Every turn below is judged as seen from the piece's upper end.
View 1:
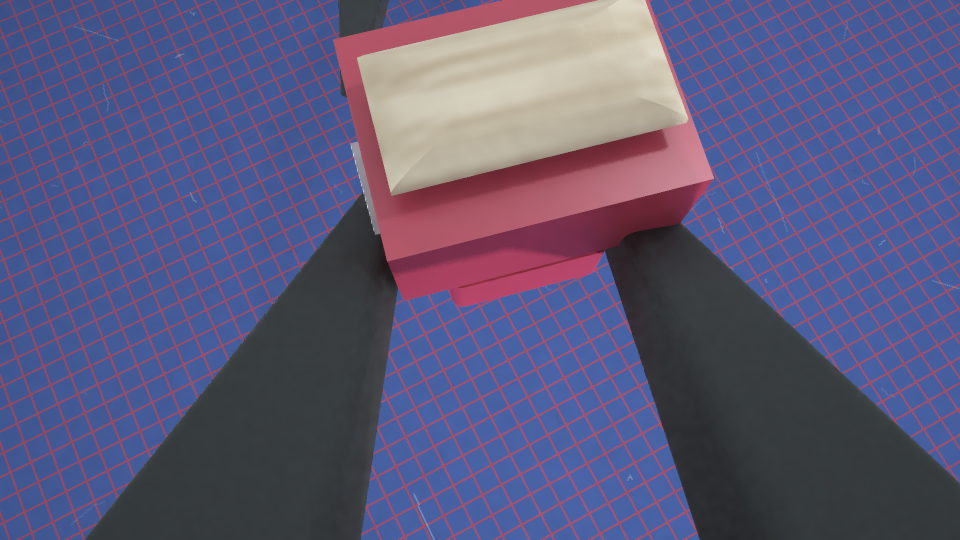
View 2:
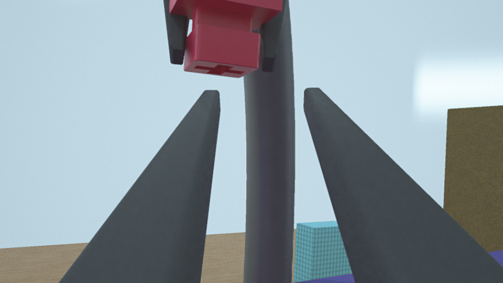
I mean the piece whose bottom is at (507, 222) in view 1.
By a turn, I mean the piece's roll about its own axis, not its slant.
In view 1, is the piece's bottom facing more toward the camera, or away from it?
Away
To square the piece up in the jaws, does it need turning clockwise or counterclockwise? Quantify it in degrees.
Clockwise, 13°
